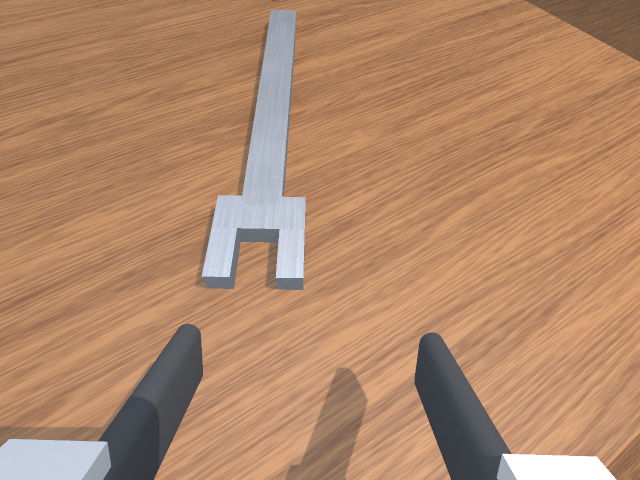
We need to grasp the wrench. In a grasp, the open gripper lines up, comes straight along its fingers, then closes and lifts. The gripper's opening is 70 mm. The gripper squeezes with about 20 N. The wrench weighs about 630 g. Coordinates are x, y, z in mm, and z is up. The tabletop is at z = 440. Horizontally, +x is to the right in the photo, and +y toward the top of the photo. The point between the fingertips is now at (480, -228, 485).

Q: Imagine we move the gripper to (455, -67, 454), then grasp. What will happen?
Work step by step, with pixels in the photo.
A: Open fingertips: (219, 114) and (328, 118)
Their height above the table: 14 mm
Way in: clear.
The fingers overlap it by 11 mm from their tips.
Width at the pads: 21 mm
Once gripped, the pads press on it head-on.
Weight: about 630 g
Center of mass: (272, 123)
The pads can hold that.
Answer: It's held firmly, and lifts cleanly.

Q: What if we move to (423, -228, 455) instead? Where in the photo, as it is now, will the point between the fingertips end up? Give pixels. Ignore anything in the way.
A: (163, 378)

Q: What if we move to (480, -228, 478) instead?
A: (309, 364)
